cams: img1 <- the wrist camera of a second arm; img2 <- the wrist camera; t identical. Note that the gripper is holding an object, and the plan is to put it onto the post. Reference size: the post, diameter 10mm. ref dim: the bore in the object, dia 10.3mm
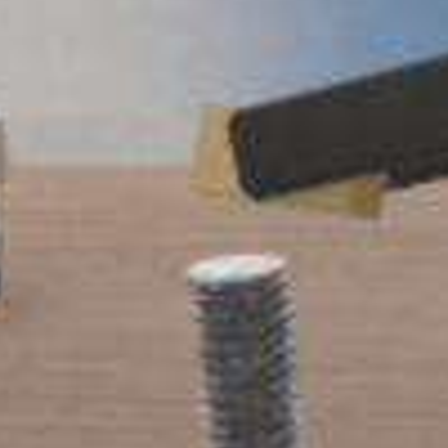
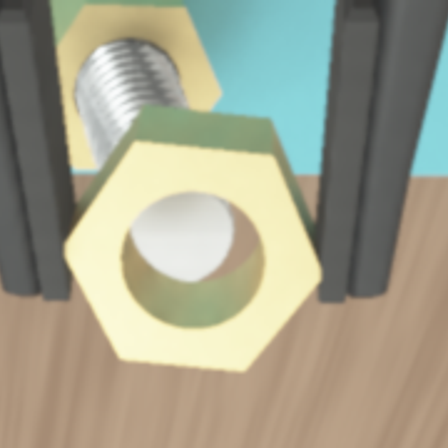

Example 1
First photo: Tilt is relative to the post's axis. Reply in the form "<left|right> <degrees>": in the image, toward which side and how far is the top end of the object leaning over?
right 14
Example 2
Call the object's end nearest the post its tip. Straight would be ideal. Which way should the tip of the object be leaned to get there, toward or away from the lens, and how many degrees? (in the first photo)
Away from the lens, 10°
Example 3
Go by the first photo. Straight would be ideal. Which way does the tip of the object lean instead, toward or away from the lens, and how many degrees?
Toward the lens, 10°
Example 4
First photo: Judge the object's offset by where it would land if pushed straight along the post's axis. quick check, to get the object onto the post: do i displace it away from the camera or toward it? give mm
away from the camera, 1.8 mm
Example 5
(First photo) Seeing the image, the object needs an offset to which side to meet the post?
The left
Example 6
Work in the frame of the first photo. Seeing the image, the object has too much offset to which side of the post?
The right
